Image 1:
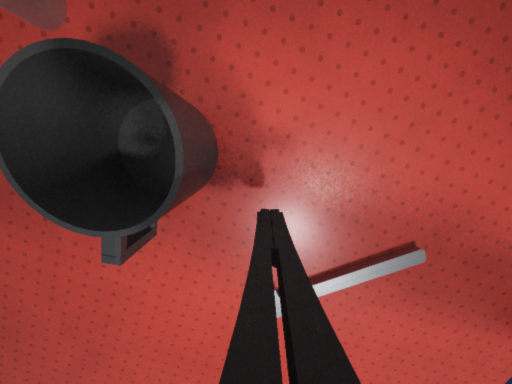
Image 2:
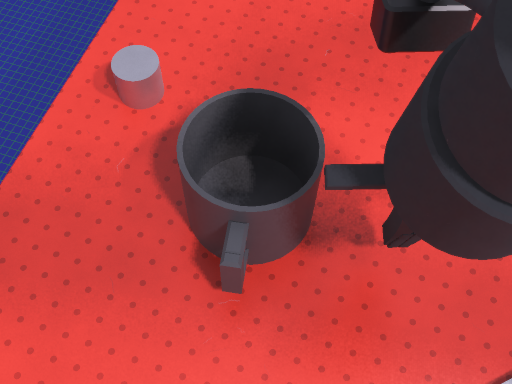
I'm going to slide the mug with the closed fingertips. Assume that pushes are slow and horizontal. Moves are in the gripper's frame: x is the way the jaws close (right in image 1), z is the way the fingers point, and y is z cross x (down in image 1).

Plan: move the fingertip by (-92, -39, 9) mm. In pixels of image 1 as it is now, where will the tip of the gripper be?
(129, 156)

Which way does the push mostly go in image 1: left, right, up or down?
left

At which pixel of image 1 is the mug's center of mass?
(146, 158)

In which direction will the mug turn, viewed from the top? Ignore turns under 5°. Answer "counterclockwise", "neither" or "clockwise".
neither
